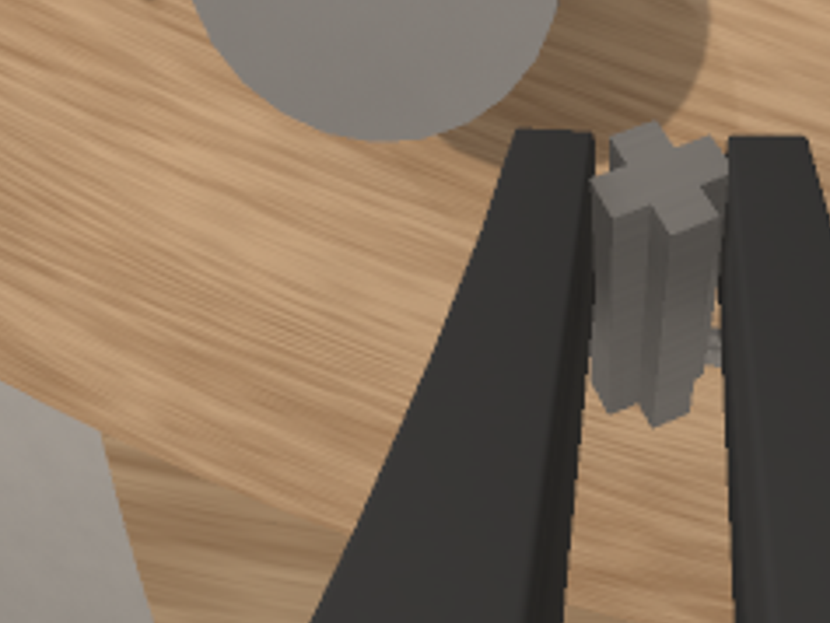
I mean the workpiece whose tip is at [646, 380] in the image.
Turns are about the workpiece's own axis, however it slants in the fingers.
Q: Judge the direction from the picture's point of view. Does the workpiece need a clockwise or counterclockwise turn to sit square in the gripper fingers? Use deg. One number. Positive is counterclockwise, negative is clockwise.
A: -28
